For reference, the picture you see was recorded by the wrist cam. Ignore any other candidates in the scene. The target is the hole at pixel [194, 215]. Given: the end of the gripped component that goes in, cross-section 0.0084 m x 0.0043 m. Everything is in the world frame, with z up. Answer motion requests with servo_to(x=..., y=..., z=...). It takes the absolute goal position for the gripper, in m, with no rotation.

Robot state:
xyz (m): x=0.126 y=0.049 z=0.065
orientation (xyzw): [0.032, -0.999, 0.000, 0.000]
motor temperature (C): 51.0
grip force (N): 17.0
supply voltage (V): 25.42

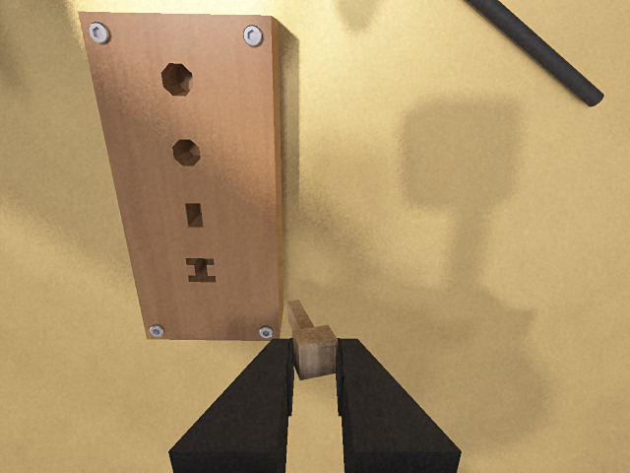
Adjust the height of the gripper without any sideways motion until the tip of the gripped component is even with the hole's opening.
servo_to(x=0.126, y=0.049, z=0.051)
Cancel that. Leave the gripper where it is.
servo_to(x=0.126, y=0.049, z=0.065)
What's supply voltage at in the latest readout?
25.42 V
